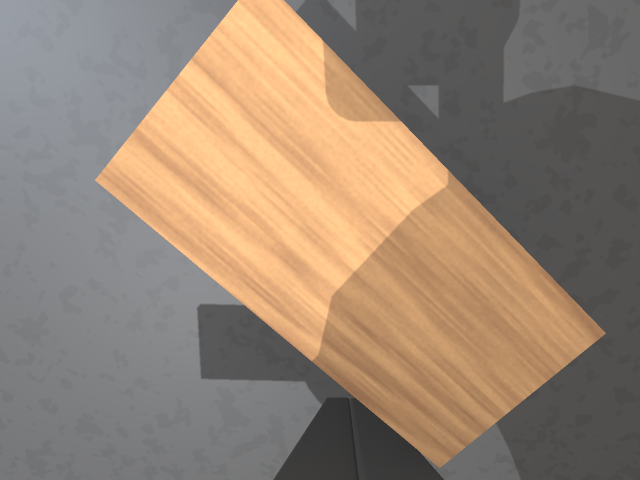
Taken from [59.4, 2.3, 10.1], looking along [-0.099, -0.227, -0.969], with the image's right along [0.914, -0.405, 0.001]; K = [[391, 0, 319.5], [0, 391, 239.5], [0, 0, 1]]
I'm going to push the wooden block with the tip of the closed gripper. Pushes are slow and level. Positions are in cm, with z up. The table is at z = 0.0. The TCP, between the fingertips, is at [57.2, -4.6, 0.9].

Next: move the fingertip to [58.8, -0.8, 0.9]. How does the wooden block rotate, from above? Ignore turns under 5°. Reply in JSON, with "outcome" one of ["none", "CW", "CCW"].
{"outcome": "CCW"}
